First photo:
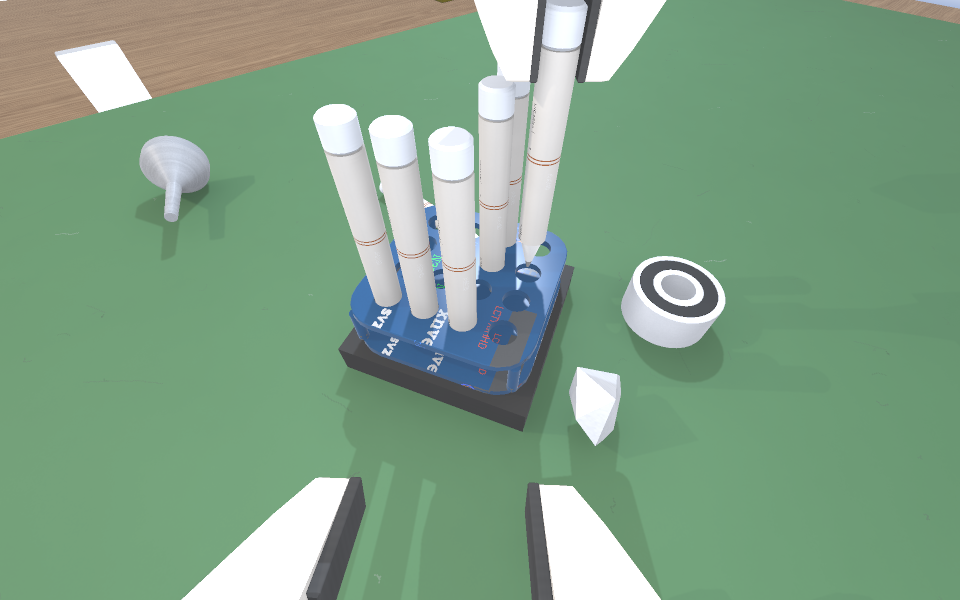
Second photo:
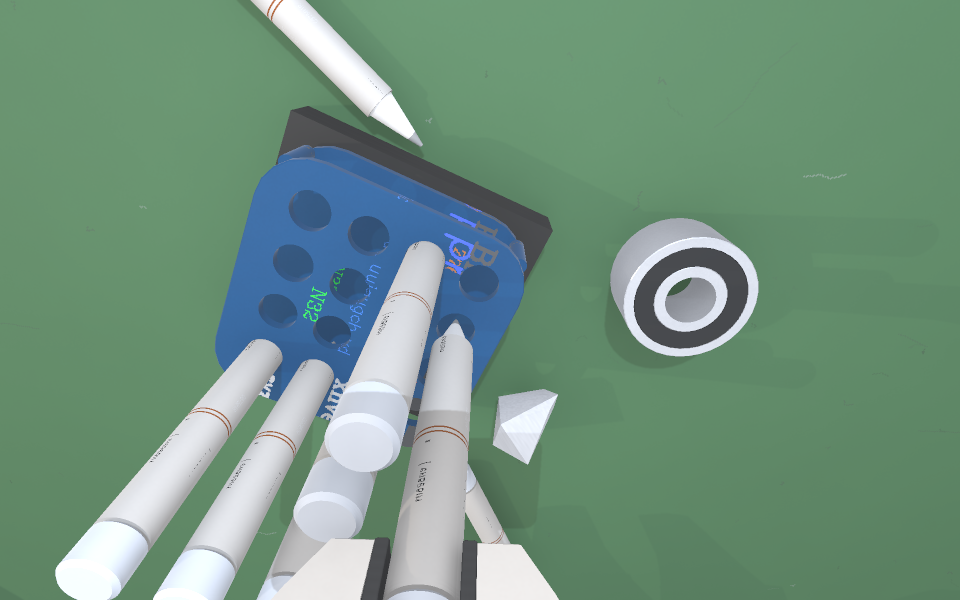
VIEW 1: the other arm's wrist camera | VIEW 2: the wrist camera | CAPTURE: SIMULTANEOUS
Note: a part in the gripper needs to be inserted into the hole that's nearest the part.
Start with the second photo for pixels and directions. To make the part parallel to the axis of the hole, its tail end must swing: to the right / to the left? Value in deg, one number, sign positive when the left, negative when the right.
1

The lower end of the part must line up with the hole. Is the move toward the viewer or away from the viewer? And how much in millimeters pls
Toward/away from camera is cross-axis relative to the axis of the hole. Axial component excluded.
Away, 3.7 mm

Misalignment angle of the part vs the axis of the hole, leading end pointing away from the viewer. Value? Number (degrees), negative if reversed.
-1
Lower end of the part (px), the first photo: x=527, y=266
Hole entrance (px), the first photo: x=528, y=272
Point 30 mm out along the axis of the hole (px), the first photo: x=534, y=223
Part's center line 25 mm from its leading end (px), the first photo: x=533, y=226
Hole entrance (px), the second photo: x=455, y=330
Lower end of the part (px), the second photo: x=456, y=321
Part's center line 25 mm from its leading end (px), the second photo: x=450, y=363
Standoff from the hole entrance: 0.5 mm
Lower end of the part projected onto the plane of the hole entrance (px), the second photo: x=456, y=320
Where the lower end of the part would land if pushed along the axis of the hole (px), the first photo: x=527, y=266
